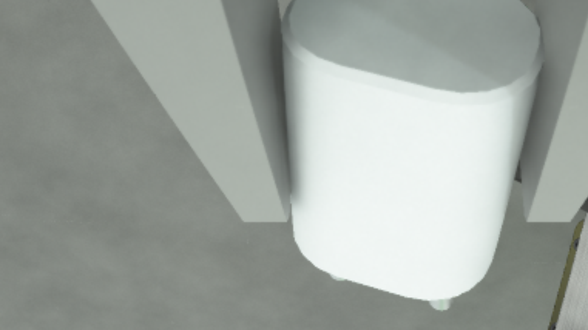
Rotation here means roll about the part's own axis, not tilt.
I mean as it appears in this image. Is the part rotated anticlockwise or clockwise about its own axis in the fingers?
Clockwise

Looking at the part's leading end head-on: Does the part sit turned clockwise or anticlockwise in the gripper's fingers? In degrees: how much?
17° anticlockwise
